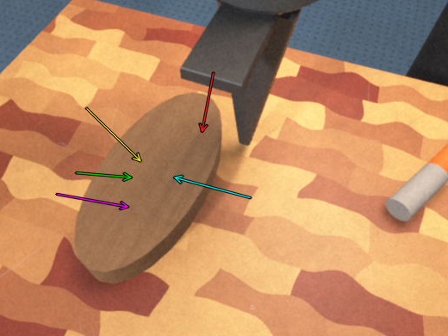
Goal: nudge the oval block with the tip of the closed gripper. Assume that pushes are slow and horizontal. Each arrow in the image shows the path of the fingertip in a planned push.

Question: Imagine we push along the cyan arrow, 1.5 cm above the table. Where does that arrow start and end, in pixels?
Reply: From [250, 197] to [174, 177]

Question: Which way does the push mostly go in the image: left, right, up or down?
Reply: left

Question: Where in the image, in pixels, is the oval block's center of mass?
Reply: [157, 177]

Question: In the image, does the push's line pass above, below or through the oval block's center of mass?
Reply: Through it

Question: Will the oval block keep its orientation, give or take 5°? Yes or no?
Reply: Yes
